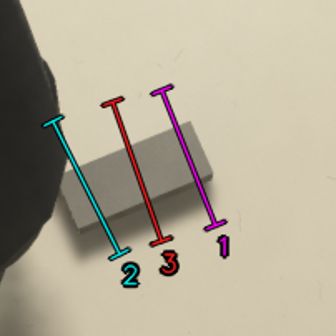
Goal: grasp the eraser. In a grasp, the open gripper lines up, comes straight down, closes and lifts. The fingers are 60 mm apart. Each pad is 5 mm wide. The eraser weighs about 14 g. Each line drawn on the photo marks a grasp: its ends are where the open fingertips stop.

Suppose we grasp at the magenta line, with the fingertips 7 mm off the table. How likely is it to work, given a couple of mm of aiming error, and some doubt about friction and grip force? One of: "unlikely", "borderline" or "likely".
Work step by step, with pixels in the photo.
Open fingertips: (161, 90) and (215, 225)
Way in: clear.
The fingers overlap it by 6 mm from their tips.
Width at the pads: 22 mm
Once gripped, the pads press on it head-on.
Weight: about 14 g
Center of mass: (134, 178), 23 mm horizontally from the middle of where it's gripped
The pads can hold that.
Answer: likely
